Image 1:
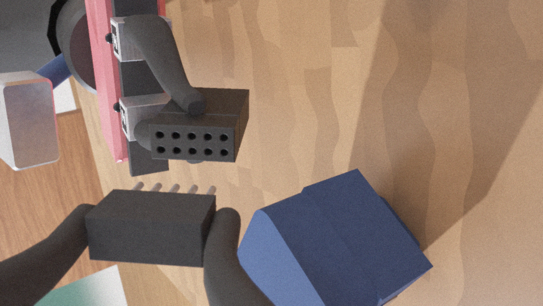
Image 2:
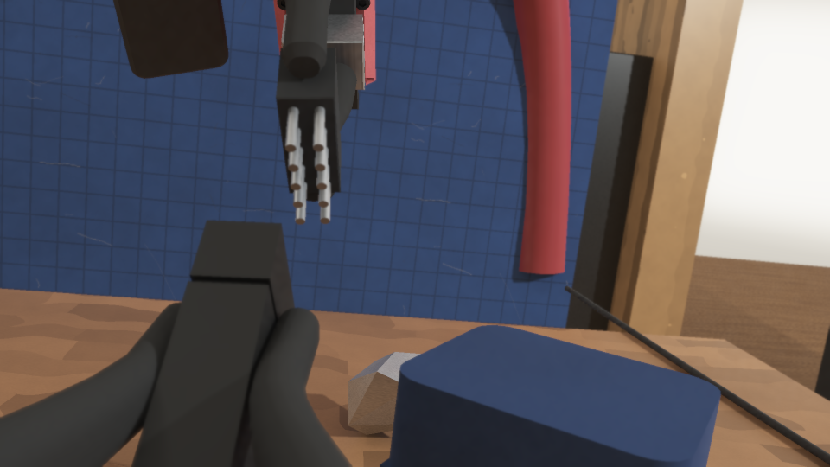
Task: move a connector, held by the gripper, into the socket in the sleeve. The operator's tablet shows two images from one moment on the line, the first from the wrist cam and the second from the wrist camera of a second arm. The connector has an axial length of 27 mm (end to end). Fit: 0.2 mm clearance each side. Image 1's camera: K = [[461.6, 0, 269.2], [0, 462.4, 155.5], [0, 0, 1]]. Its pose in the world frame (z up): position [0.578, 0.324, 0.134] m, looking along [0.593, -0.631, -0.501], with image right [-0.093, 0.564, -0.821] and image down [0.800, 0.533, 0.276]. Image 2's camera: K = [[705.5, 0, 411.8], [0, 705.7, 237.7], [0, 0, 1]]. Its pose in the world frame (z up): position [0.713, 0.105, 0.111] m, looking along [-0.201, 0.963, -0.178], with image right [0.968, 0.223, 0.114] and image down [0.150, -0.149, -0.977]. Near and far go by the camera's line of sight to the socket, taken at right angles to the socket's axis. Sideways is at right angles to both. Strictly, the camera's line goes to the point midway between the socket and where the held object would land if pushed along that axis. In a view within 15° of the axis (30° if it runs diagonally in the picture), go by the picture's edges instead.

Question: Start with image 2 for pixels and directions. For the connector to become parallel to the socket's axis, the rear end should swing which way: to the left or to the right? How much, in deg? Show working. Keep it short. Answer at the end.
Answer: Leading end at (308, 186)
20 mm back along its center line: (311, 118)
If it were straight, that would be at (320, 121)
The difference has a component of 9.2 px to the left
At about 4.76 px/mm, that's 9.2 / 4.76 = 1.9 mm
Its rear end leans asin(1.9 / 20) = 5° that way, so its leading end points to the right
Final answer: 5° right
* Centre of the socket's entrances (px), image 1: (192, 144)
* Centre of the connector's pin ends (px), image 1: (177, 195)
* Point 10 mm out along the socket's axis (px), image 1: (184, 156)
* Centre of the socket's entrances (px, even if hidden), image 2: (256, 273)
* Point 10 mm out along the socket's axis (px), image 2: (265, 230)
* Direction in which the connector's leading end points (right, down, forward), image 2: [0.06, 0.77, -0.64]
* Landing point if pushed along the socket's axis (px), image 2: (292, 275)
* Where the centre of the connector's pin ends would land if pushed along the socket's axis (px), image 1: (193, 162)

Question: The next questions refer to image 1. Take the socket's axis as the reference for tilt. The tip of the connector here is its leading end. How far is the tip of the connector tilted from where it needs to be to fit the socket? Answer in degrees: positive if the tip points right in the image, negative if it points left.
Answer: +4°

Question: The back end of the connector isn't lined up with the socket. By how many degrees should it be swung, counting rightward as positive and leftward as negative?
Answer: +4°

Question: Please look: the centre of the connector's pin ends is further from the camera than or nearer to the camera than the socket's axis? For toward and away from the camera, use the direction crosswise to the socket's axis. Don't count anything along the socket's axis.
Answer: Further
